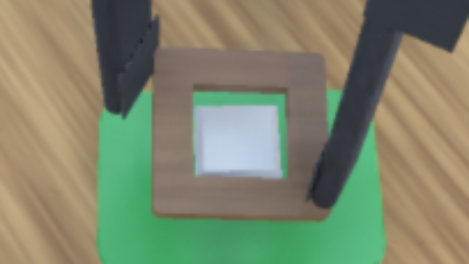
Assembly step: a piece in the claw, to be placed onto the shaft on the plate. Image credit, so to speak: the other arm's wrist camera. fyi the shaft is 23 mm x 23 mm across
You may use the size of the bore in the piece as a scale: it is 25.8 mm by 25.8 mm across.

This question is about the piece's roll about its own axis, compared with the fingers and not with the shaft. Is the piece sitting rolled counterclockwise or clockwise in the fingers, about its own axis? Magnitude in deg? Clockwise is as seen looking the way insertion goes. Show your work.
Across its lower end, its midline runs from (151, 134) to (324, 139)
Square in the fingers, that would run from (161, 97) to (316, 176)
So it's rolled about 27° counterclockwise
Final answer: 27° counterclockwise
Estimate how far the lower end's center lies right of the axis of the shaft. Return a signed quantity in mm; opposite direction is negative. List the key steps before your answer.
Lower end at (238, 137), shaft at (237, 139)
Gap along the axis ≈ 4.9 mm
Pushed straight on, it lands at (237, 145)
Its miss has a component of 0.8 px right
Scale that way ≈ 3.67 px/mm
Offset = 0.8 / 3.67 = 0.2 mm
Final answer: 0.2
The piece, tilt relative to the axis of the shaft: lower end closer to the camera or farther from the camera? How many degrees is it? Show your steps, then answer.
Lower end at (238, 137)
10 mm back along its center line: (244, 123)
If it were straight, that would be at (241, 118)
The difference has a component of 3.8 px closer to the camera
At about 3.39 px/mm, that's 3.8 / 3.39 = 1.1 mm
Its tail end leans asin(1.1 / 10) = 6° that way, so its lower end points farther from the camera
Final answer: 6° farther
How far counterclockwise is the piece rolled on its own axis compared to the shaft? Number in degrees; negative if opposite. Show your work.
Across its lower end, its midline runs from (151, 134) to (324, 139)
Matched to the shaft, that would run from (151, 135) to (324, 139)
So it's rolled about 1° clockwise
Final answer: -1
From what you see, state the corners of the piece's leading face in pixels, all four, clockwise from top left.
(152, 54), (320, 60), (328, 222), (151, 218)
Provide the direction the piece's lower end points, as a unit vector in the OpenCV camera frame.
[-0.10, 0.28, 0.96]
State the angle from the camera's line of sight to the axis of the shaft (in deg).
28
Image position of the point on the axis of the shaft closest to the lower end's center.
(238, 130)
